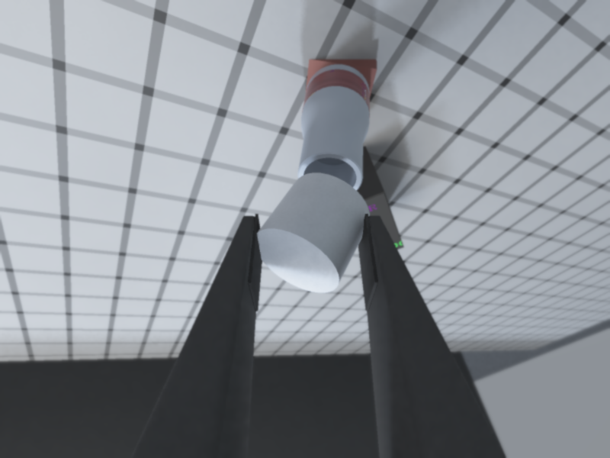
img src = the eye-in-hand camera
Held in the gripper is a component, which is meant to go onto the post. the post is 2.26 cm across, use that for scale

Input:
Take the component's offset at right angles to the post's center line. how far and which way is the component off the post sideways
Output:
1.0 mm right
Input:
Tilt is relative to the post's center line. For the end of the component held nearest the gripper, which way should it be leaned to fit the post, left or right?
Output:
right
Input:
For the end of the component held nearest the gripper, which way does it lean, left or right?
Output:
left
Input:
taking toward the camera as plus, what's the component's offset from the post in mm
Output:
+1.7 mm
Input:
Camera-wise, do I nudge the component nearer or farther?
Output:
farther
